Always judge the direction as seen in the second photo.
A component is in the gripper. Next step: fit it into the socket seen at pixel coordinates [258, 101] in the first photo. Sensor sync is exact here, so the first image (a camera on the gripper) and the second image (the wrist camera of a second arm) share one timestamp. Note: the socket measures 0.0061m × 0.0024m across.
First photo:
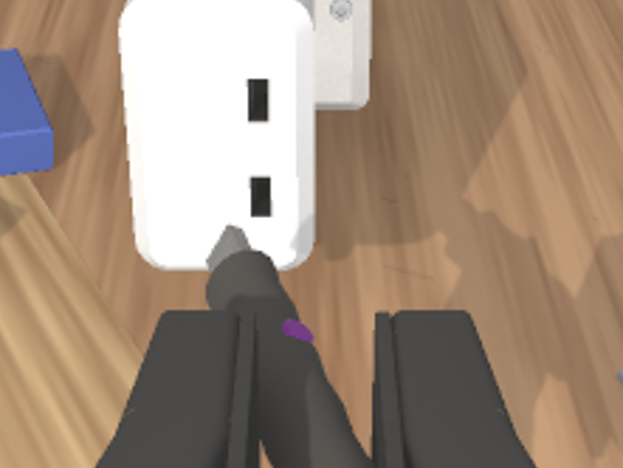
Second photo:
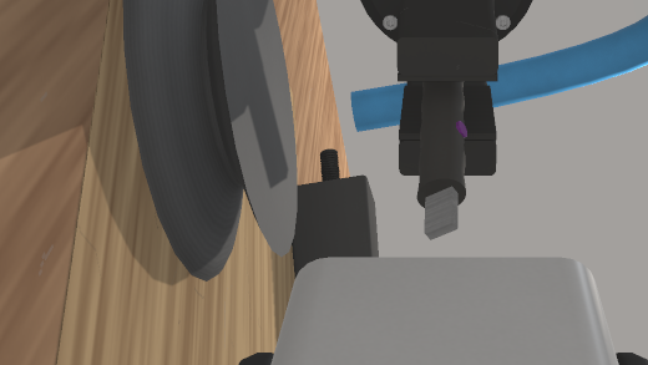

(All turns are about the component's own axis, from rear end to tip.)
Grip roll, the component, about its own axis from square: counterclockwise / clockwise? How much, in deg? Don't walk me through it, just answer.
Counterclockwise, 31°

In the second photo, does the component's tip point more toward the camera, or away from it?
Toward
